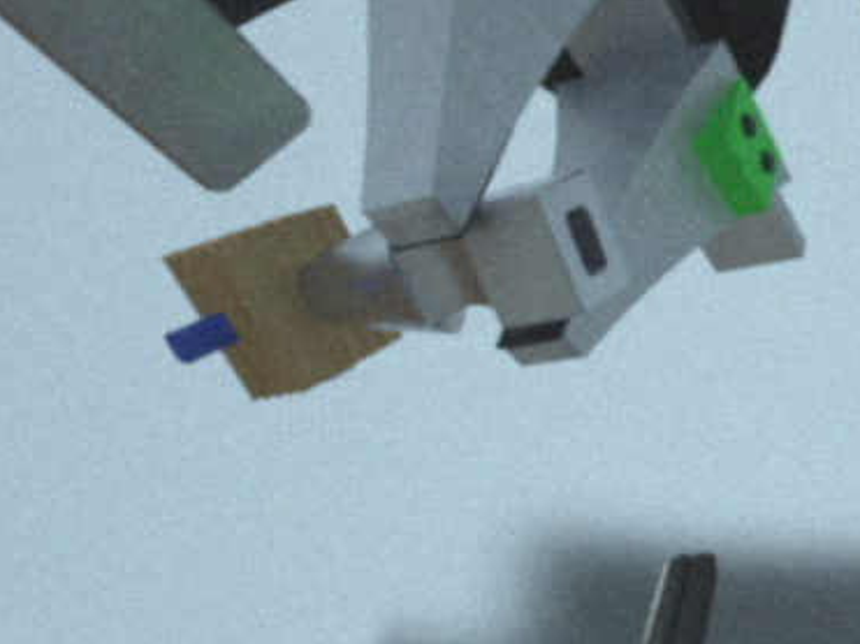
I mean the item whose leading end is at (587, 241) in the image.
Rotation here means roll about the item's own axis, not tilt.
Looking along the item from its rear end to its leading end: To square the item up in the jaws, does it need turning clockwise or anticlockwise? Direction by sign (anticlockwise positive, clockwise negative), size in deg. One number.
-28
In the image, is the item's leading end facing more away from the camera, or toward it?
toward
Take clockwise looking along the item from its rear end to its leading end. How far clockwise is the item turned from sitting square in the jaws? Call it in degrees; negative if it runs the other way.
-28
